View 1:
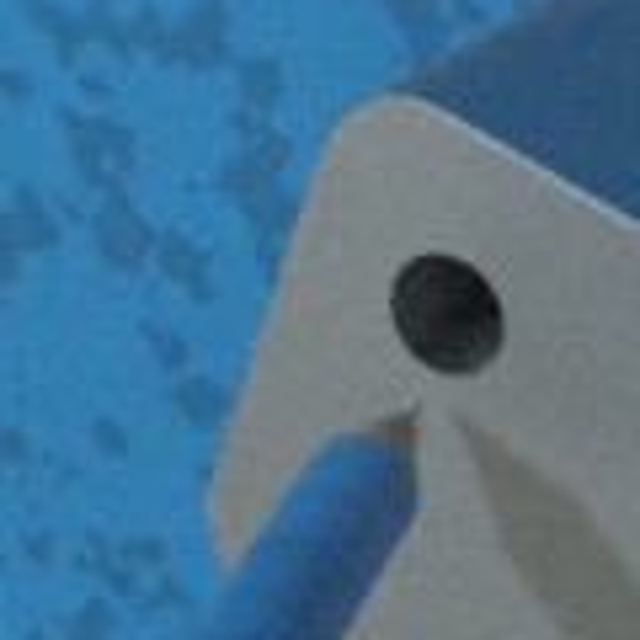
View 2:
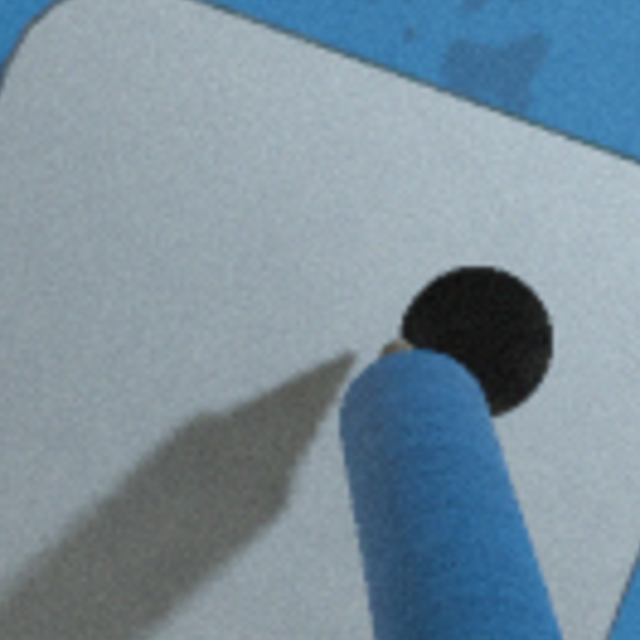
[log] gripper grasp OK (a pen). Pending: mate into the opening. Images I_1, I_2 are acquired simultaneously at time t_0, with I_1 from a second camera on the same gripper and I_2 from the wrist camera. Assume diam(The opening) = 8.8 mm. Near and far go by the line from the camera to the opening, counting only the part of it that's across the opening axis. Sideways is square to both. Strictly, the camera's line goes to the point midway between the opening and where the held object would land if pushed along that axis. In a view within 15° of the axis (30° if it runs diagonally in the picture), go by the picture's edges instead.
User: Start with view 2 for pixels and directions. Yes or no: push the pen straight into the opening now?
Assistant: No. Tilt the pen's tail end 14° toward the top of the picture, pivoting on its leading end. Move the pen 0.51 cm right. Then slide it straight in.
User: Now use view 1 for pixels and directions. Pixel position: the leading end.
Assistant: [415, 404]
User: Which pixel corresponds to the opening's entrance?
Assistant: [446, 315]
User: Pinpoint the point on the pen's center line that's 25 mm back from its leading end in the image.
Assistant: [299, 586]
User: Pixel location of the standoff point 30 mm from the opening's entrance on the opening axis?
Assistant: [194, 485]
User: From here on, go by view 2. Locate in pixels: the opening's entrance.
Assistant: [475, 343]
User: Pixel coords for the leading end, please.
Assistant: [394, 343]
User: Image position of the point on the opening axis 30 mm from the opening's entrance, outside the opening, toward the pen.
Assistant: [572, 392]
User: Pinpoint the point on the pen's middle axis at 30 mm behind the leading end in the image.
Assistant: [447, 559]
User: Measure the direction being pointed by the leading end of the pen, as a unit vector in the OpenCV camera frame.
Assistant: [0.03, -0.33, 0.94]
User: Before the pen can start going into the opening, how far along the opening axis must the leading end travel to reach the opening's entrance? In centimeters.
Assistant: 0.38 cm
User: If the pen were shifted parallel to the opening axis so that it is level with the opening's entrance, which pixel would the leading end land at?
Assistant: [386, 338]
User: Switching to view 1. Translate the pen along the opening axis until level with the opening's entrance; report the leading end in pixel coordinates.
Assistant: [443, 383]
